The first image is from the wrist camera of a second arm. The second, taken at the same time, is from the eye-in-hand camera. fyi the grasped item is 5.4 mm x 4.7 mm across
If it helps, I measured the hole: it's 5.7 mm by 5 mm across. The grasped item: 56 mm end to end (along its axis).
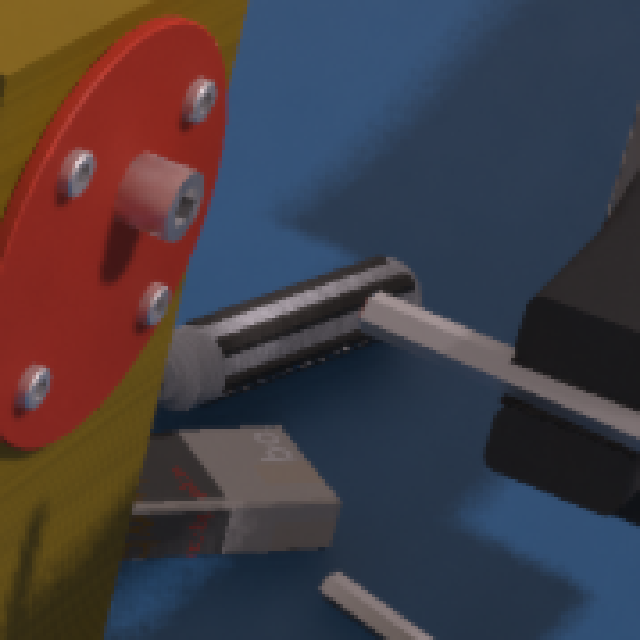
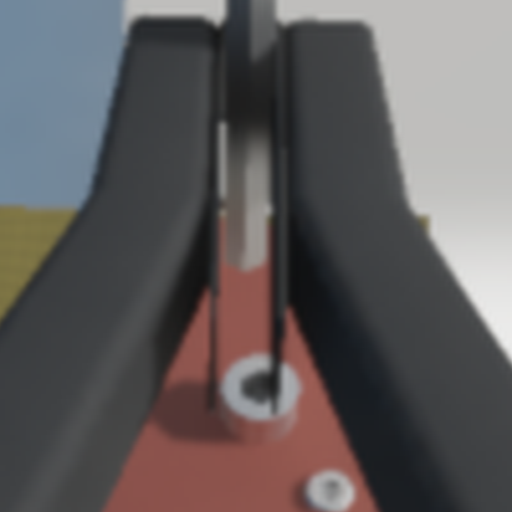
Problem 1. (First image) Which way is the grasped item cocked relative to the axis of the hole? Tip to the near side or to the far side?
far side
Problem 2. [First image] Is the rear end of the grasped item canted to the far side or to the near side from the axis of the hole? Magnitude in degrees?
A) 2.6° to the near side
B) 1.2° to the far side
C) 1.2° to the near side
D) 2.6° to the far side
A
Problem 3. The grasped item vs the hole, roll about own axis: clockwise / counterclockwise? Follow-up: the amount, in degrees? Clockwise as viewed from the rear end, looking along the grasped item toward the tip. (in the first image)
Hard to tell from this view: probably between 28.0° clockwise and 5.0° counterclockwise. A closer look or another angle would help.
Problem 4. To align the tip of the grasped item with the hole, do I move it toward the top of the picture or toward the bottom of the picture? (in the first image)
up
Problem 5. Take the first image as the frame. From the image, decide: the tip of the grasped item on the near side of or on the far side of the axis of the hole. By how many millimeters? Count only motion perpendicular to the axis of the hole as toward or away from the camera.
near side, 1.1 mm
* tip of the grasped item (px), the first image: (367, 310)
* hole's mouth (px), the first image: (185, 207)
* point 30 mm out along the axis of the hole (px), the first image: (400, 292)
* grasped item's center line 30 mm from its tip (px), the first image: (598, 408)
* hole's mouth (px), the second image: (261, 387)
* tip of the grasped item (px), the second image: (244, 255)
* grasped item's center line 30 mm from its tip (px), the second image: (249, 73)
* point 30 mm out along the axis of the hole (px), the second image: (267, 261)
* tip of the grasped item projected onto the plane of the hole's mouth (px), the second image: (241, 370)
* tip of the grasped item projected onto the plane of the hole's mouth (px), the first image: (171, 230)
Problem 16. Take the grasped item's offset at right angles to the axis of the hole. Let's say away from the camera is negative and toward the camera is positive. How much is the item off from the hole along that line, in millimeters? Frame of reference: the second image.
-2.5 mm
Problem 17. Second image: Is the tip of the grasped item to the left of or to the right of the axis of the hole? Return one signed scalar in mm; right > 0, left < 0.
-2.6
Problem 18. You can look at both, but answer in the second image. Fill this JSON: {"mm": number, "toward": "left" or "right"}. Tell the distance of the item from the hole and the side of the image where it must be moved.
{"mm": 2.6, "toward": "right"}
